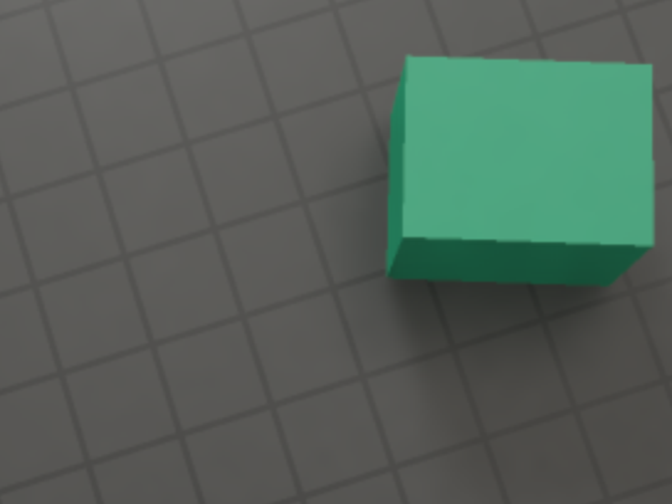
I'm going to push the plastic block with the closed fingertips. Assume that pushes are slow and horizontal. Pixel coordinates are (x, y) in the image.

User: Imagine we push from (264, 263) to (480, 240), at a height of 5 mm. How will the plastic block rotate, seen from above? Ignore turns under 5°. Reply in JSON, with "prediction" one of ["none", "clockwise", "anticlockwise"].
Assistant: {"prediction": "anticlockwise"}
